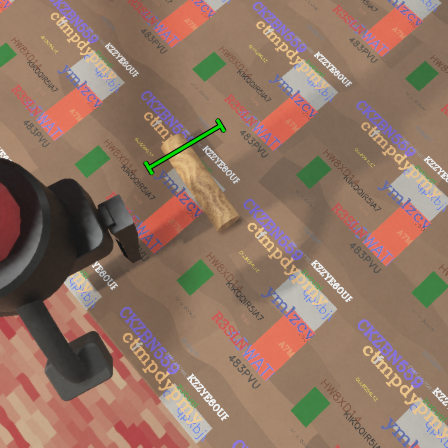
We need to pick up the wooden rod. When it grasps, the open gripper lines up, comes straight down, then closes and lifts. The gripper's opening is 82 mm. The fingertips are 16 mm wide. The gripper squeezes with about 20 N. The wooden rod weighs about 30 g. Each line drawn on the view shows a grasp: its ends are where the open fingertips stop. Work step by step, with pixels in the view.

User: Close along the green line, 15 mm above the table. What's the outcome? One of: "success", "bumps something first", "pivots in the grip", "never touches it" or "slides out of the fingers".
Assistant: Open fingertips: [148, 168] and [220, 125]
Way in: clear.
The fingers overlap it by 11 mm from their tips.
Width at the pads: 25 mm
Once gripped, the pads press on it about 10° from head-on.
Weight: about 30 g
Center of mass: [199, 182], 38 mm horizontally from the middle of where it's gripped
The pads can hold that.
Answer: success
